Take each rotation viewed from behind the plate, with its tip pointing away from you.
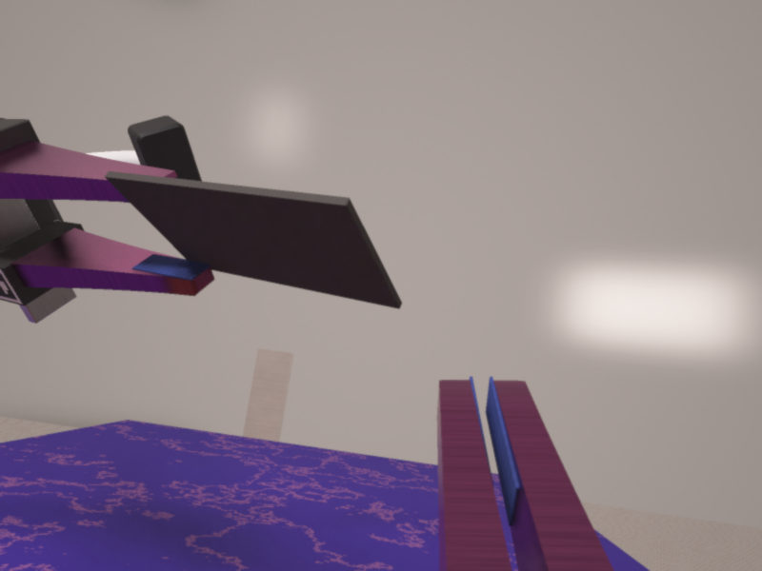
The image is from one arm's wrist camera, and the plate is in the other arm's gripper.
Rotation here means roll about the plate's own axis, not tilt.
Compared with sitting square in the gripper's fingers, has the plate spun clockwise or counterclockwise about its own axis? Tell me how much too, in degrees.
Clockwise, 23 deg
